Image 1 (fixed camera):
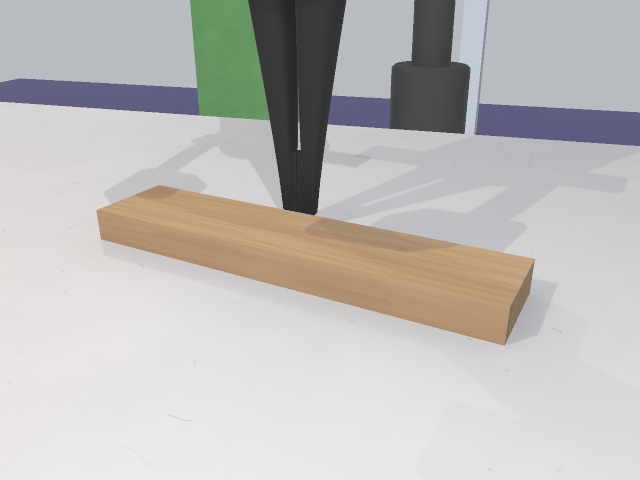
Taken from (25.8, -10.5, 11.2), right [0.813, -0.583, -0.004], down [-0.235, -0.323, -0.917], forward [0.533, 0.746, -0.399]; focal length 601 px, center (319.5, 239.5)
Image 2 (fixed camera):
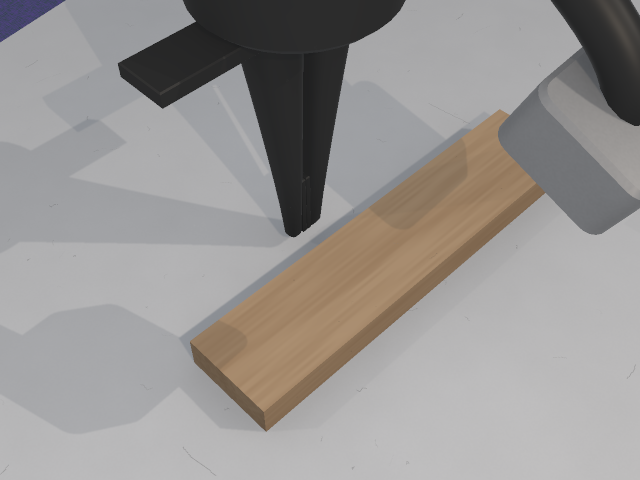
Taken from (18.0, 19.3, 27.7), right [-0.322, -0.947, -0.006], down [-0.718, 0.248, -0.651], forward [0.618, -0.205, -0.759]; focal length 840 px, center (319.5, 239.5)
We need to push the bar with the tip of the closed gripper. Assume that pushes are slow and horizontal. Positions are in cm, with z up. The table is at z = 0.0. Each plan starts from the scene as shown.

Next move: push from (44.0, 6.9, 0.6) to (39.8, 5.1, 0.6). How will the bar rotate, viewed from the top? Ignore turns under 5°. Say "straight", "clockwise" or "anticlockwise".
clockwise

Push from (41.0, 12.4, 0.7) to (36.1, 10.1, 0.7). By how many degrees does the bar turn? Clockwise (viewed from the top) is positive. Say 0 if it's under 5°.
-22

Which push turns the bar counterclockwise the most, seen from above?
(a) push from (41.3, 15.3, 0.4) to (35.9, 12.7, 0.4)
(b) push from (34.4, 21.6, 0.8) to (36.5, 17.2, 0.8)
(a)

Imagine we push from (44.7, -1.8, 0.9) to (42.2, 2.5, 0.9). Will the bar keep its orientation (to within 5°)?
Yes.

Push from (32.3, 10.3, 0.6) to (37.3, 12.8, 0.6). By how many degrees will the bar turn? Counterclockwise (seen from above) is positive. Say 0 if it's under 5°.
-17

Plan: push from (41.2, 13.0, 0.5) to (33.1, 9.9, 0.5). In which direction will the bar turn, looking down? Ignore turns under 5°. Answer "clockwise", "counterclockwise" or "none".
counterclockwise

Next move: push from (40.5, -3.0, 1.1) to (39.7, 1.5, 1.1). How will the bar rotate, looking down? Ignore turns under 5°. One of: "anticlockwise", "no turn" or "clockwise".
no turn

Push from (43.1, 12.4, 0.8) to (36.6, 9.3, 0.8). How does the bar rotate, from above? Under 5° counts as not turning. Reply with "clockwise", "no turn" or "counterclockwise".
counterclockwise

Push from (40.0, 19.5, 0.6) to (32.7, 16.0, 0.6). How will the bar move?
It slides, and turns counterclockwise by about 20° (seen from above).

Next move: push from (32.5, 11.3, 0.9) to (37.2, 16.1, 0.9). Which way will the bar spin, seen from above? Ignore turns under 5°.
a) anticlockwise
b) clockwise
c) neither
b

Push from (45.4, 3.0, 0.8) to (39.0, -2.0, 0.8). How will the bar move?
It slides, and turns clockwise by about 25° (seen from above).
